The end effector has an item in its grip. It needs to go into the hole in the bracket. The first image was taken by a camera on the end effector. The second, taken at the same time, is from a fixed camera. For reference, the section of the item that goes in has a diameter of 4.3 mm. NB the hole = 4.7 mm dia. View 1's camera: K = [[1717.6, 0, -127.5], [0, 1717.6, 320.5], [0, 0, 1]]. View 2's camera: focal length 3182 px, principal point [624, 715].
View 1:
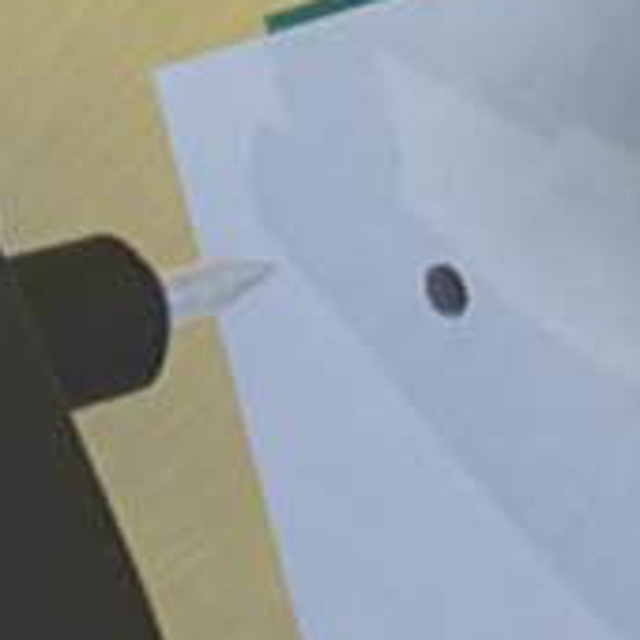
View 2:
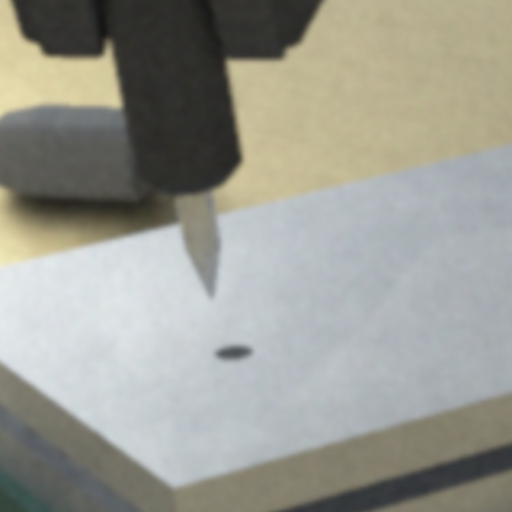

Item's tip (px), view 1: [276, 268]
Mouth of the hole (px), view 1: [446, 291]
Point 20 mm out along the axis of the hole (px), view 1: [248, 363]
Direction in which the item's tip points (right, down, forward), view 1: [0.87, -0.23, 0.43]
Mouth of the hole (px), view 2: [233, 352]
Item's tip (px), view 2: [211, 297]
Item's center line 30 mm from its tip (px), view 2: [168, 47]
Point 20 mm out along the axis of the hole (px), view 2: [217, 194]
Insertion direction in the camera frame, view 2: [0.04, 0.88, 0.47]
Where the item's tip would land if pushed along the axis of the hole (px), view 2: [220, 379]
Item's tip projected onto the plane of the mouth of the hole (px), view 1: [373, 235]
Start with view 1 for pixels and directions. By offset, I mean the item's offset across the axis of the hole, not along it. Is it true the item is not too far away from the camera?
No
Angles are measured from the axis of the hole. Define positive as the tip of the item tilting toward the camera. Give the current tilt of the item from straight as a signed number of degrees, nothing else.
-3
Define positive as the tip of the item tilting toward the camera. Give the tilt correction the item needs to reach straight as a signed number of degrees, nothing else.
3
